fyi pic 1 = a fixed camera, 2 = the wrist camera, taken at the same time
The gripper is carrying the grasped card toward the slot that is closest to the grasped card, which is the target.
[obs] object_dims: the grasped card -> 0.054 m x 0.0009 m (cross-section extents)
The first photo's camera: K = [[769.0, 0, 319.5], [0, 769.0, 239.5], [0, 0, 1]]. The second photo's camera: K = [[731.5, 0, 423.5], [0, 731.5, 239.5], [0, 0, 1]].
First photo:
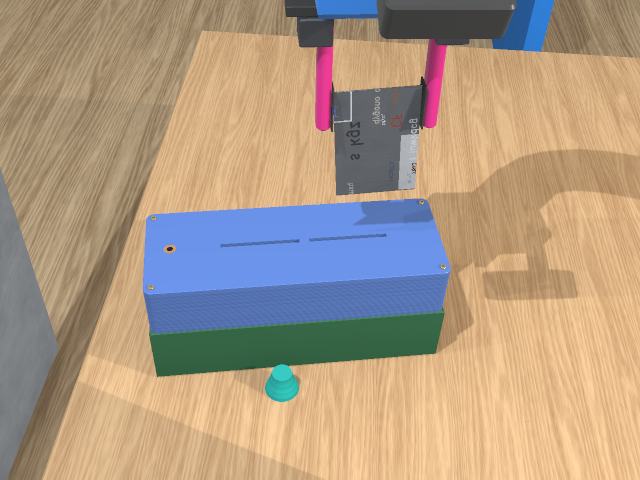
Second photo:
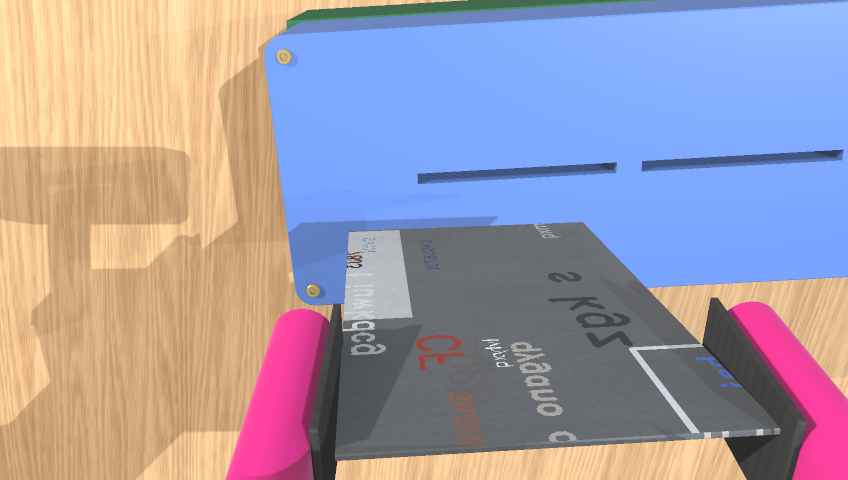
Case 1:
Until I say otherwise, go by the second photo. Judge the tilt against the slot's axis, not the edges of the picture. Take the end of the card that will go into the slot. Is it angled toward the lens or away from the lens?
Away from the lens
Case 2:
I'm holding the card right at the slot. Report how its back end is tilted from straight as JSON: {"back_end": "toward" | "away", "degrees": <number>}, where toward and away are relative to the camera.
{"back_end": "toward", "degrees": 2}
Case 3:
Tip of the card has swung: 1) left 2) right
1
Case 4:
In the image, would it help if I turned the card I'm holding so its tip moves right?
Yes
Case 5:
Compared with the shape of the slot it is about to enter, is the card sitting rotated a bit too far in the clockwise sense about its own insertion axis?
Yes
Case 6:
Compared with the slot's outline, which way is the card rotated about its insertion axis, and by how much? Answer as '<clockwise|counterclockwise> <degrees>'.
clockwise 2
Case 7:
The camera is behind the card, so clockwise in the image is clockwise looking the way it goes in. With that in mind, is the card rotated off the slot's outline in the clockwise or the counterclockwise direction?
It's rotated off in the clockwise direction.
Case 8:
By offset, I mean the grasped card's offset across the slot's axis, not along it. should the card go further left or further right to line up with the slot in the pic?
further right
